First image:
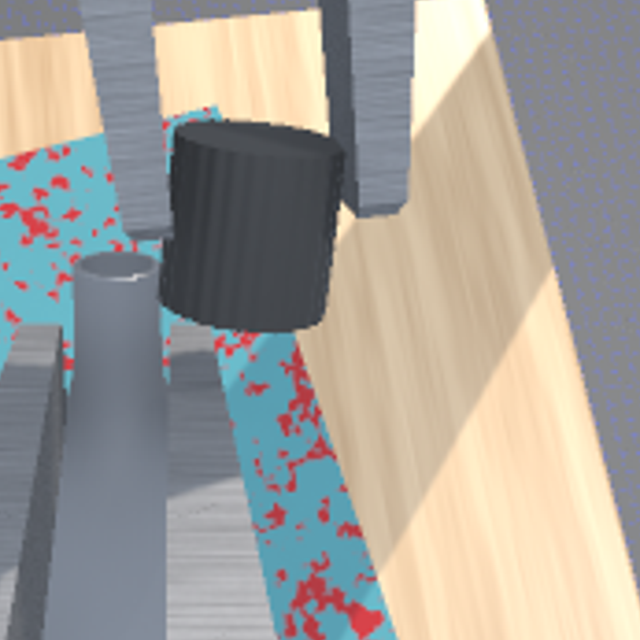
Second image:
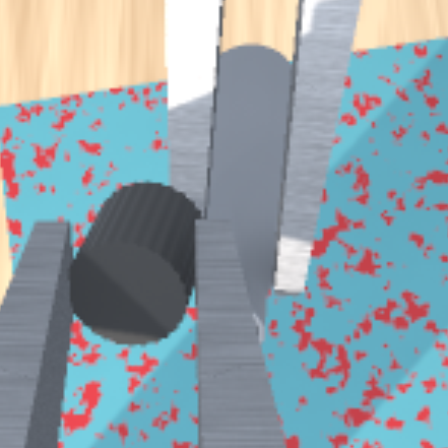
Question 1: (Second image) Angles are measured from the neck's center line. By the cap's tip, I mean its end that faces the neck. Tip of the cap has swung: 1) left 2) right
2
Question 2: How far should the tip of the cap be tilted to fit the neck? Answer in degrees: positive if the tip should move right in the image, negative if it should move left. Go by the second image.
-5°
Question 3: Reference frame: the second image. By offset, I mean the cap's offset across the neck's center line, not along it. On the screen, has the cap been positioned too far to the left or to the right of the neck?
It has been positioned too far to the left.
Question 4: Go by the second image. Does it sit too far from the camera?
No.
